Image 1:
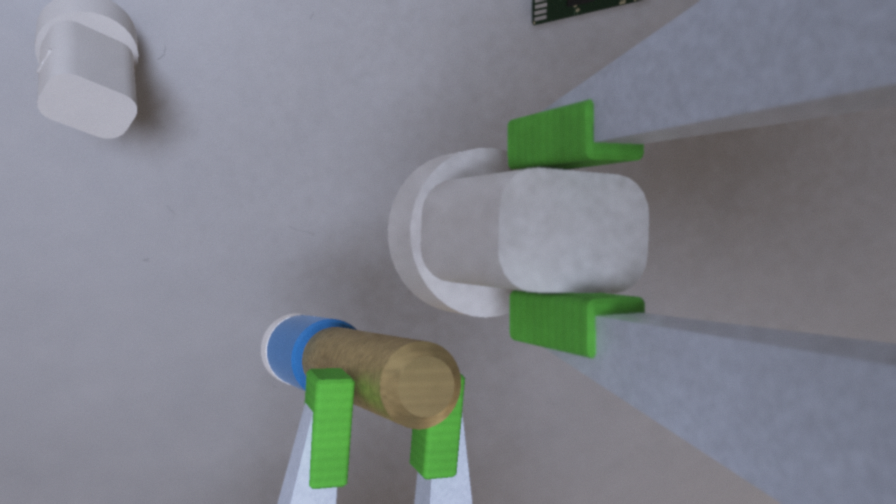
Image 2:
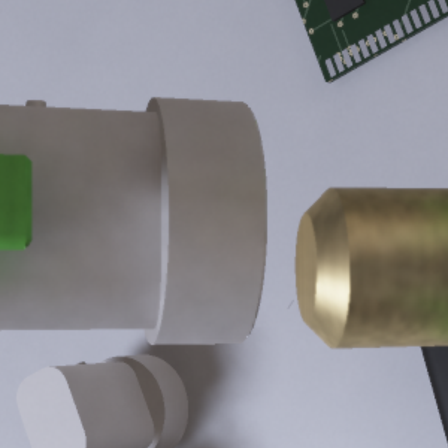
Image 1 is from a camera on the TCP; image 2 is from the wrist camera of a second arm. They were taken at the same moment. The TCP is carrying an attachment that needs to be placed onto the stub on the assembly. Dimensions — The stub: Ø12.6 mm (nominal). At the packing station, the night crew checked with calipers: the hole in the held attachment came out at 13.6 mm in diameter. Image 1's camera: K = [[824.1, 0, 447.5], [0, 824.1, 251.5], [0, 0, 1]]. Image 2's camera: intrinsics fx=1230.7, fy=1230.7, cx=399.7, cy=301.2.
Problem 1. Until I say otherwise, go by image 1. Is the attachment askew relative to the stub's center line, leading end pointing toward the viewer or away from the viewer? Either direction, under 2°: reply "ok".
ok
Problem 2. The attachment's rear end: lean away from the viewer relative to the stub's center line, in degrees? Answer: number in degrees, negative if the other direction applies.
1.1
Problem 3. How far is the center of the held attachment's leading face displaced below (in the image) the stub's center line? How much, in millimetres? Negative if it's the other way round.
-22.1
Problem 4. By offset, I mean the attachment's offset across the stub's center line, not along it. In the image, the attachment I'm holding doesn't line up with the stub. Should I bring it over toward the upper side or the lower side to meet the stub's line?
lower
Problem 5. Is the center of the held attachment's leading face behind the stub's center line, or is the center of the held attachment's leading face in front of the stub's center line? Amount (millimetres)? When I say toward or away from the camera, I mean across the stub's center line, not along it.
behind, 3.1 mm
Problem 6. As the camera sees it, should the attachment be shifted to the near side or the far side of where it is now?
the near side
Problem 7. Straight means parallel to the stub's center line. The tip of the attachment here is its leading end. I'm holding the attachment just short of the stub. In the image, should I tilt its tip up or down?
Down
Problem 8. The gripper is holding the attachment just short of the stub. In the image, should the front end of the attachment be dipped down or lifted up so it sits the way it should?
down
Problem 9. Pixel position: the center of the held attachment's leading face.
[461, 232]
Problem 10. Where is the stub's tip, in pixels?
[426, 386]
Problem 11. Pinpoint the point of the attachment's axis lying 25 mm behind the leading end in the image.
[555, 232]
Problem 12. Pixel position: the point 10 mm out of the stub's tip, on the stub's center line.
[456, 395]
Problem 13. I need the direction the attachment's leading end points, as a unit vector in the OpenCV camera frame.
[-0.42, -0.02, 0.91]
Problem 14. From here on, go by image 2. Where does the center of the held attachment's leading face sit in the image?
[241, 223]
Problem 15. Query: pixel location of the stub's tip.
[305, 268]
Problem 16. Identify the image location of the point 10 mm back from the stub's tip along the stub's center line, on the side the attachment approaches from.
[175, 269]
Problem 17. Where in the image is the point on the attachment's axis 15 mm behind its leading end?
[77, 220]
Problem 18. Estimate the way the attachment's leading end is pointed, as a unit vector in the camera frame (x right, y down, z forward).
[0.95, 0.00, 0.32]
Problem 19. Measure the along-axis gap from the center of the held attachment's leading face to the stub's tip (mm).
1.7 mm
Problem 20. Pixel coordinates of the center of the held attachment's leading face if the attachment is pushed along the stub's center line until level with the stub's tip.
[259, 223]
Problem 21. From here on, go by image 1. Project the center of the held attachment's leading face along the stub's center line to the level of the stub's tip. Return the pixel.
[456, 233]
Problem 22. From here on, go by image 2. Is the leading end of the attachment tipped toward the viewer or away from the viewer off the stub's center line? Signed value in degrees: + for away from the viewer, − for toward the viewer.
3.1
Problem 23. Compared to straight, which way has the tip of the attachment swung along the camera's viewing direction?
Away from the camera
